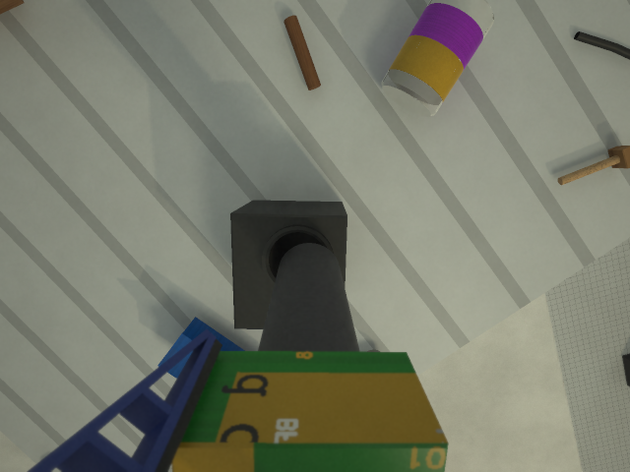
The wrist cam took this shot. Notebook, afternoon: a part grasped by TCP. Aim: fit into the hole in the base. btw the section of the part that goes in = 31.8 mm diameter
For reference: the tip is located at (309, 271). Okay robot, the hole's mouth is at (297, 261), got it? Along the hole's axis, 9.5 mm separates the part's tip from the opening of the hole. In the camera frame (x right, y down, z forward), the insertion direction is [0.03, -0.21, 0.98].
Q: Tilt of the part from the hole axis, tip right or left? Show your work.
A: Tip at (309, 271)
50 mm back along its center line: (309, 316)
If it were straight, that would be at (303, 311)
The difference has a component of 6.4 px right
At about 2.61 px/mm, that's 6.4 / 2.61 = 2.5 mm
Its back end leans asin(2.5 / 50) = 3° that way, so its tip points left
So: Left

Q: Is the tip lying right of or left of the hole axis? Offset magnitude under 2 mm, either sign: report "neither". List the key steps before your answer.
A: Tip at (309, 271), hole at (297, 261)
Gap along the axis ≈ 9.5 mm
Pushed straight in, it lands at (310, 265)
Its miss has a component of 12.8 px right
Scale that way ≈ 1.84 px/mm
Offset = 12.8 / 1.84 = 7.0 mm
So: Right

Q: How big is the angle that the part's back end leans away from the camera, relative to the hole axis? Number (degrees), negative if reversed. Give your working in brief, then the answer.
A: If it were straight, the part would be seen about 18° from end-on
It's seen about 20° from end-on
Its back end leans 20 - 18 = 2° away from the camera, so its tip points towards the camera
So: 2

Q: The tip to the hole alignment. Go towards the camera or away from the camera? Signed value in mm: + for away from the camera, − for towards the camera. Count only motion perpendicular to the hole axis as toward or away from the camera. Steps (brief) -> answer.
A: Tip at (309, 271), hole at (297, 261)
Gap along the axis ≈ 9.5 mm
Pushed straight in, it lands at (310, 265)
Its miss has a component of 1.5 px away from the camera
Scale that way ≈ 1.76 px/mm
Offset = 1.5 / 1.76 = 0.9 mm
So: -0.9
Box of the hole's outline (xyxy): [268, 233, 327, 289]
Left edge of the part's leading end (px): (282, 266)
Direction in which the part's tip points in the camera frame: [-0.01, -0.25, 0.97]
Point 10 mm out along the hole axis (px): (296, 267)
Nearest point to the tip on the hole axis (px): (296, 267)
